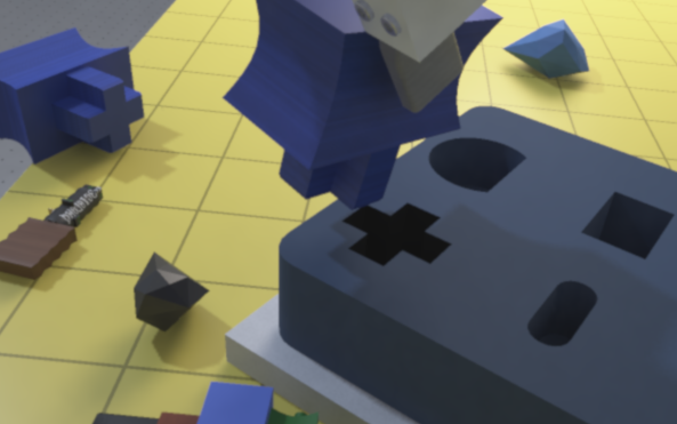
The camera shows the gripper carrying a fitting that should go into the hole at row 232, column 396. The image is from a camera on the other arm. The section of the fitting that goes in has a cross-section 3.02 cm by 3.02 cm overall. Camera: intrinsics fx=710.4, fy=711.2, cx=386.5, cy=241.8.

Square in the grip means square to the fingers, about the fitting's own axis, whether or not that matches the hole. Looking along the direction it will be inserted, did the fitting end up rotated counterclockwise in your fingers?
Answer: Yes
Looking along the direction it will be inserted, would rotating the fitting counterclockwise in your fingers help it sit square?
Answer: No
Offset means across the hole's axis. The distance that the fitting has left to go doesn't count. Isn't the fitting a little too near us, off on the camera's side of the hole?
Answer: No
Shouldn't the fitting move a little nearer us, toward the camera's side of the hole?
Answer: Yes
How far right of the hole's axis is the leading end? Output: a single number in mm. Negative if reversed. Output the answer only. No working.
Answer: -20.0
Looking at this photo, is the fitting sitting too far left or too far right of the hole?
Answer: It's sitting too far left.
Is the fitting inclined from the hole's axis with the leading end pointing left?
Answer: Yes
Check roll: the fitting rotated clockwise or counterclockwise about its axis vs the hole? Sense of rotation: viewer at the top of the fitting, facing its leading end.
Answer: Clockwise
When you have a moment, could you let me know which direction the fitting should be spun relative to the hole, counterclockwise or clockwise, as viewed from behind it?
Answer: Counterclockwise
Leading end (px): (331, 177)
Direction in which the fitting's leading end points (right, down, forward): [-0.28, 0.77, 0.57]
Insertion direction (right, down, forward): [-0.09, 0.80, 0.60]
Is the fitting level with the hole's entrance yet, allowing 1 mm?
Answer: No
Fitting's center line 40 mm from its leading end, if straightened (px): (338, 41)
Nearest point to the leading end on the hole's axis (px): (401, 191)
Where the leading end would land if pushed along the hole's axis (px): (329, 218)
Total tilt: 11°
